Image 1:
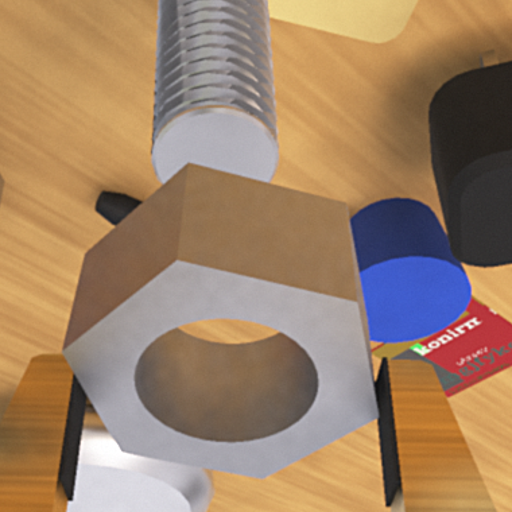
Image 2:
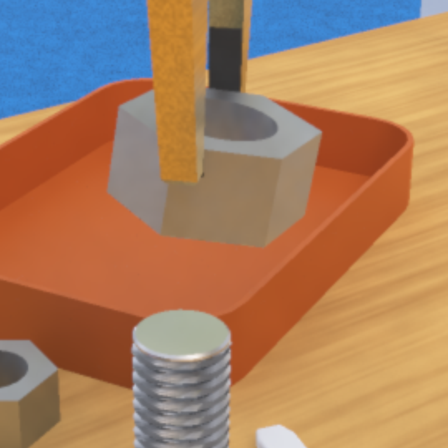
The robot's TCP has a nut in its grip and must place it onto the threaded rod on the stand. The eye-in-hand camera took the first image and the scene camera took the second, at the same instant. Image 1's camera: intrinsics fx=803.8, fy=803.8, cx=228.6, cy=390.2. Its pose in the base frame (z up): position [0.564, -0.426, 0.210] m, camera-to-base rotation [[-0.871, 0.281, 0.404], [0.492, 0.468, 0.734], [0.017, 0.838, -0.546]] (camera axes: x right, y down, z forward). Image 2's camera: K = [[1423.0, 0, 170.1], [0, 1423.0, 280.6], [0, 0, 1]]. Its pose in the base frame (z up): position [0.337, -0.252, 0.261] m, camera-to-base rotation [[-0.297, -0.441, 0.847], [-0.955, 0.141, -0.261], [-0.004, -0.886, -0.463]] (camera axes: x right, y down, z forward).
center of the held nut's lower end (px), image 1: [230, 285]
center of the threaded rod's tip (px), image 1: [215, 163]
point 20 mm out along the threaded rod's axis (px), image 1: [216, 244]
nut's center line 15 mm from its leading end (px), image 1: [227, 356]
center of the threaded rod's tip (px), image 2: [181, 332]
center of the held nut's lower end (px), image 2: [206, 205]
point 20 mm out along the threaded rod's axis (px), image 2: [181, 255]
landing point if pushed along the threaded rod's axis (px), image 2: [205, 339]
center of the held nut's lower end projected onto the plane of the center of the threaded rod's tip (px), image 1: [227, 135]

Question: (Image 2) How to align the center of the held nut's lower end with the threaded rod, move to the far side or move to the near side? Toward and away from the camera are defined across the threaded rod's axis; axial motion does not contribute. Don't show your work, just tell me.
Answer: far side

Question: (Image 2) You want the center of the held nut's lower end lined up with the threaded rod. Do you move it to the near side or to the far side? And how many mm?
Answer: far side, 3 mm

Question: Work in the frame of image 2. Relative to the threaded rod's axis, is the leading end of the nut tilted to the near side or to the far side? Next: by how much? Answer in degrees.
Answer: near side, 1.1 degrees

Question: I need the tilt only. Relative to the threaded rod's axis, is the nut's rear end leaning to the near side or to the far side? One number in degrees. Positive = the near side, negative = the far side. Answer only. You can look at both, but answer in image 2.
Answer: -1.1

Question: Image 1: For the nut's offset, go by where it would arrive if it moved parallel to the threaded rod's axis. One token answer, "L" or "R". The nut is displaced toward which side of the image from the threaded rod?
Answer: R

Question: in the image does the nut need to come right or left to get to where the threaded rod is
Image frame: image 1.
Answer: left
